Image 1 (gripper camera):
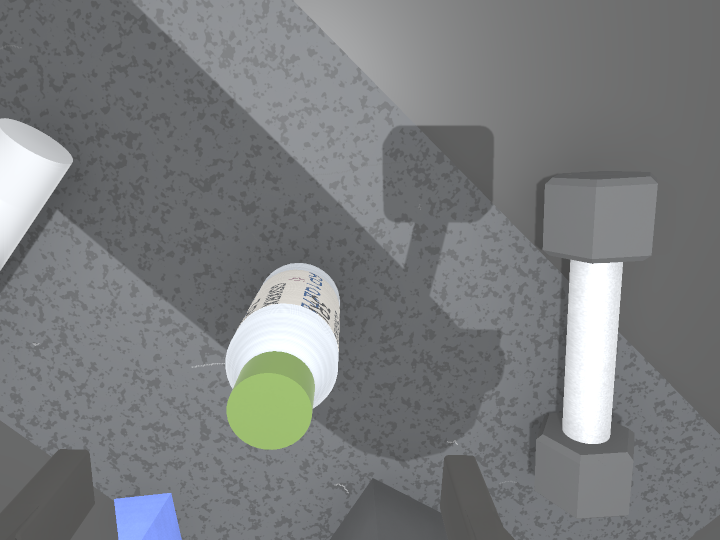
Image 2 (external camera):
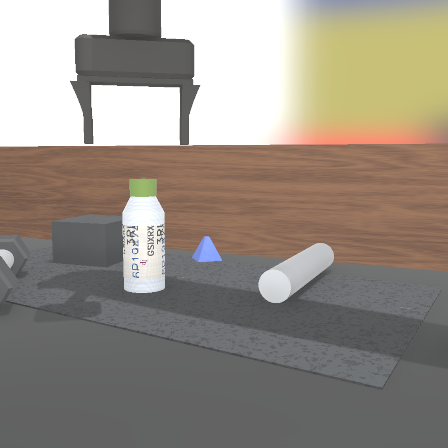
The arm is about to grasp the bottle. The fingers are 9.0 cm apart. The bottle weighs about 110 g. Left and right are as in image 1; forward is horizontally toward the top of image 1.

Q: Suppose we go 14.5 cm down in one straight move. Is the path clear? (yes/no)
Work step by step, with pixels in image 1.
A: Path of the gripper's tip: (269, 479) to (307, 304)
Height above the table: 15.4 cm to 0.9 cm
After 9.7 cm, the body of the gripper hits the bottle at (239, 382).
Answer: no
